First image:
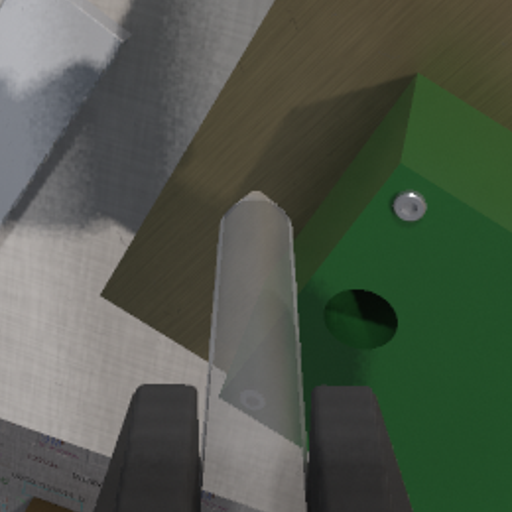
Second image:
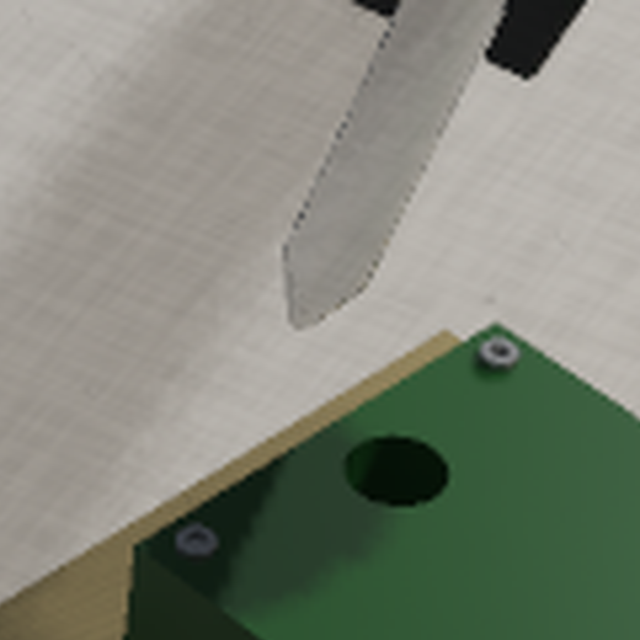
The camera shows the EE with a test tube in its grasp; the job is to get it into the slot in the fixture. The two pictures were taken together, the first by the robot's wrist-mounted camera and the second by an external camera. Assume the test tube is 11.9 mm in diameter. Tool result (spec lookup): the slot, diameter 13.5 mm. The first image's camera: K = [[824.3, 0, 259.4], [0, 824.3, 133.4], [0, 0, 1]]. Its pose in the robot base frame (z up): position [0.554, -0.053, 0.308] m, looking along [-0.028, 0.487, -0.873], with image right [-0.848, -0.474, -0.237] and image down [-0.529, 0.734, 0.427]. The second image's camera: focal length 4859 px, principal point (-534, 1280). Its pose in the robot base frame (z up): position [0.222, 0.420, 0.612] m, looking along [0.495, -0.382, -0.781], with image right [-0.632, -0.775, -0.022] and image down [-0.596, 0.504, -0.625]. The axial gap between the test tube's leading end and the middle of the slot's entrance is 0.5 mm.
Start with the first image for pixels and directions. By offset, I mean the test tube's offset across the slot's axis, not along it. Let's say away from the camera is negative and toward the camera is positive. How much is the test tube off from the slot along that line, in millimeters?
+18.0 mm
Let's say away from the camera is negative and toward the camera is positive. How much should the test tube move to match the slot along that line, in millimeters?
-18.0 mm
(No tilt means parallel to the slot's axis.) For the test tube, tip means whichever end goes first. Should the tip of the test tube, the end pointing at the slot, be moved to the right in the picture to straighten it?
Yes
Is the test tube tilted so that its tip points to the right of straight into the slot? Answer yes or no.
no
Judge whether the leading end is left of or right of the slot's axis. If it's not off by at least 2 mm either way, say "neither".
Left
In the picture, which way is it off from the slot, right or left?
left
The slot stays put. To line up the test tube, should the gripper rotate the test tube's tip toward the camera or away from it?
Rotate the tip 4° toward the camera.
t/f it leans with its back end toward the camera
true
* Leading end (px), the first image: (256, 198)
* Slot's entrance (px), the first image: (360, 319)
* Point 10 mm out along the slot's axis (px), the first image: (352, 356)
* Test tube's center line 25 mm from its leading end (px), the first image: (255, 283)
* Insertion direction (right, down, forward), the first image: [0.24, -0.43, 0.87]
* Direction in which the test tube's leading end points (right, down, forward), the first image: [0.00, -0.43, 0.90]
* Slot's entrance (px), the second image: (396, 471)
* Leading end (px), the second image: (298, 322)
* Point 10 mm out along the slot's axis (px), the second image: (406, 411)
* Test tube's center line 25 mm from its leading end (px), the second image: (365, 184)
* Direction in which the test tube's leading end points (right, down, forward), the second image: [-0.20, 0.55, 0.81]
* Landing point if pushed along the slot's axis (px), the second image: (298, 325)
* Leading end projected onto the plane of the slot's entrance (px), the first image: (256, 196)
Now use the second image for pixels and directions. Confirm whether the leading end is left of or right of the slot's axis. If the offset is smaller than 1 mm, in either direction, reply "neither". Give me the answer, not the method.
Left
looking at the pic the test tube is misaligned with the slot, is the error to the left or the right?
to the left
